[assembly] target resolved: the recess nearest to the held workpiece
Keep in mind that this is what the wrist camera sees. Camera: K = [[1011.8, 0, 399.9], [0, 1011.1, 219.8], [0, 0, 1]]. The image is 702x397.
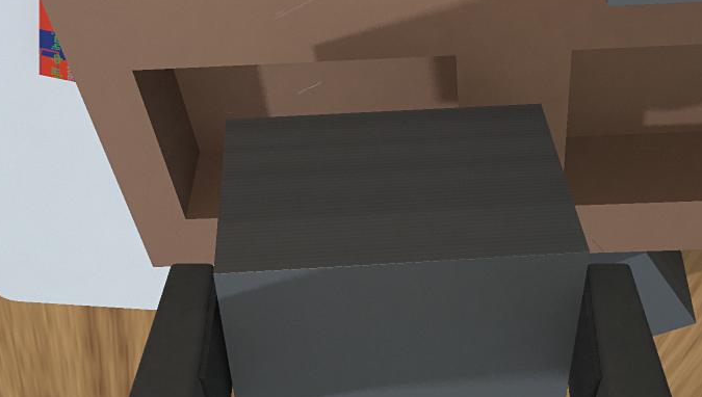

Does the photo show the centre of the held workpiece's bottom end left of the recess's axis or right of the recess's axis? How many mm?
right, 12 mm

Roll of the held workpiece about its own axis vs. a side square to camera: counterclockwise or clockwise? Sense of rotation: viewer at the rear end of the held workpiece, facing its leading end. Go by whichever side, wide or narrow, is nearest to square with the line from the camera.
clockwise

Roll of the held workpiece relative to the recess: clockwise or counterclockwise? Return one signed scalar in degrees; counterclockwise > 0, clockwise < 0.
-4

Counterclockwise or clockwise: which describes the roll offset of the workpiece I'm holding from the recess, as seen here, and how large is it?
Clockwise, 4°.

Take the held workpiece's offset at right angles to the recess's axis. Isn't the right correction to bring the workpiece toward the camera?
No

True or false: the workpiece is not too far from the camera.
True

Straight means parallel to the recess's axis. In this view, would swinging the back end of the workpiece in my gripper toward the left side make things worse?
No

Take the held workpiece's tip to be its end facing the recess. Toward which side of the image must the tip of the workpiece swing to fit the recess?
Right

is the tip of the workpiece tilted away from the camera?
yes
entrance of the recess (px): (308, 144)
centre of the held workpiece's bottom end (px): (386, 193)
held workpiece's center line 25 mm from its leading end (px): (401, 324)
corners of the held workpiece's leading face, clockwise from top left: (226, 119), (540, 103), (524, 257), (247, 274)
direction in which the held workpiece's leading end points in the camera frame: [-0.08, -0.65, 0.75]
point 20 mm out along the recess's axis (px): (297, 248)
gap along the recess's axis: 12 mm
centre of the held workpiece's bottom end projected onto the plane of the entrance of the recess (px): (388, 135)
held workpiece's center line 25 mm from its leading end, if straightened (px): (380, 343)
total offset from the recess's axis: 12 mm
